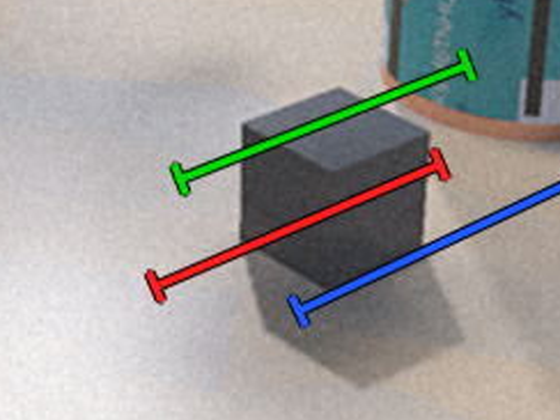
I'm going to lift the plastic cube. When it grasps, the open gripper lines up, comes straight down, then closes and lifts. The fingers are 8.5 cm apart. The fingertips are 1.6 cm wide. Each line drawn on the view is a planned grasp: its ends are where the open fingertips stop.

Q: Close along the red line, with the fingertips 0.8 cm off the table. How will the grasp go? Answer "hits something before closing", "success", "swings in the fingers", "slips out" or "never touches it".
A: success
